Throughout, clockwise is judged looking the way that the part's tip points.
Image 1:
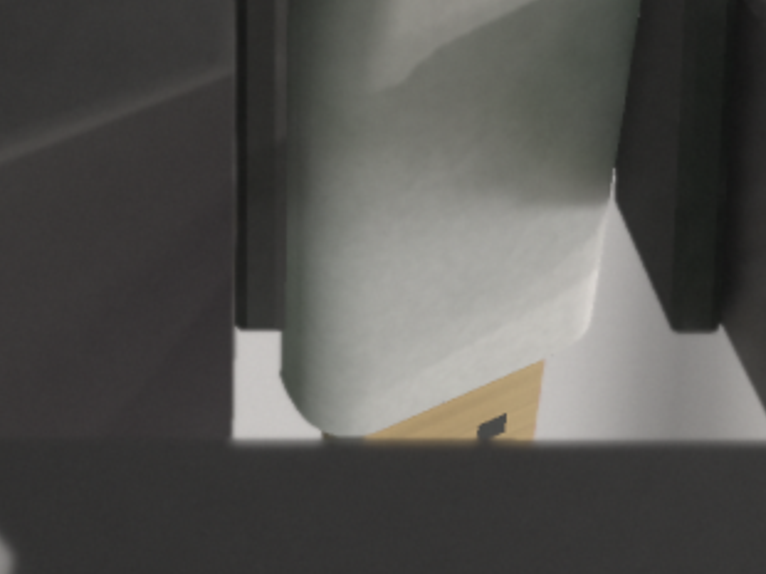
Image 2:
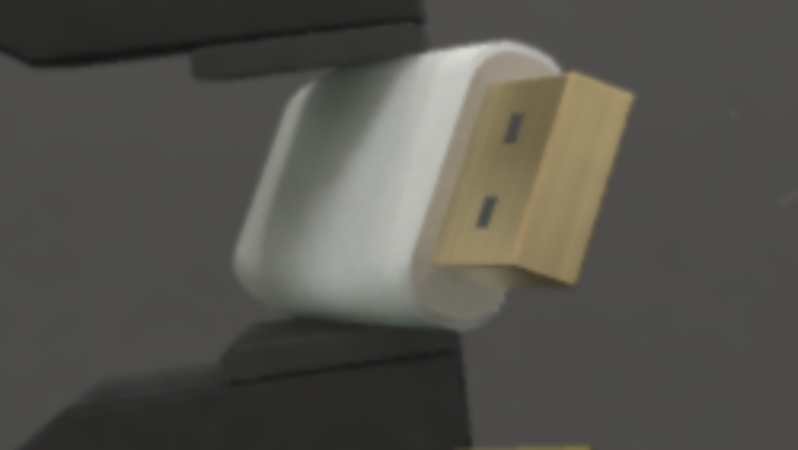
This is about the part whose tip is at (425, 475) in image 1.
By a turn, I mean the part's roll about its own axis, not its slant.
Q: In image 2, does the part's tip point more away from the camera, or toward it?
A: toward
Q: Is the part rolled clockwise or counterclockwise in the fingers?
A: counterclockwise
